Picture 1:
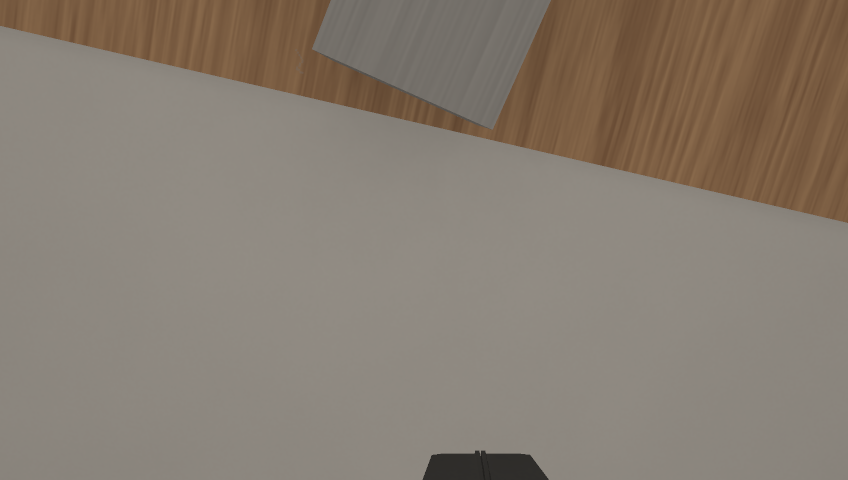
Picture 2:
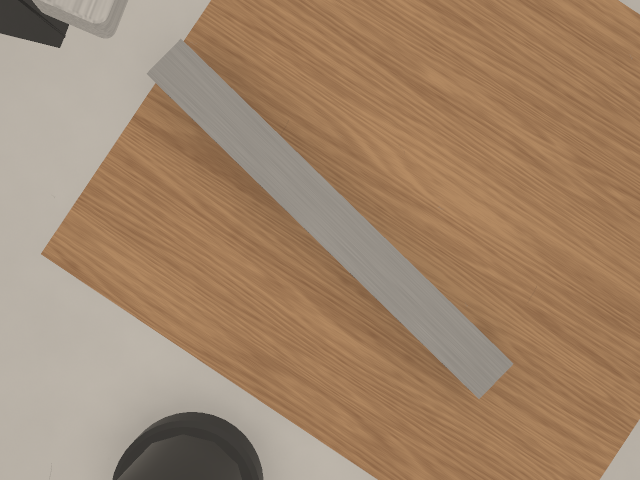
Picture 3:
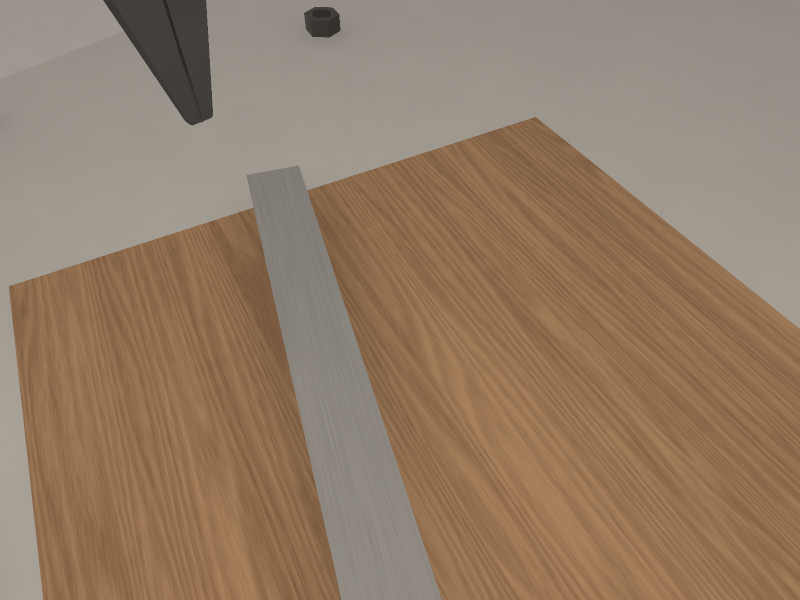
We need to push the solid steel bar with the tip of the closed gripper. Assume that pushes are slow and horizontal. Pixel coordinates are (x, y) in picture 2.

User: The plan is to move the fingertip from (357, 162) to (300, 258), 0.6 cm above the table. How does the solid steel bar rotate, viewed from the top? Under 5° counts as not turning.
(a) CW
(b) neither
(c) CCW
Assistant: c
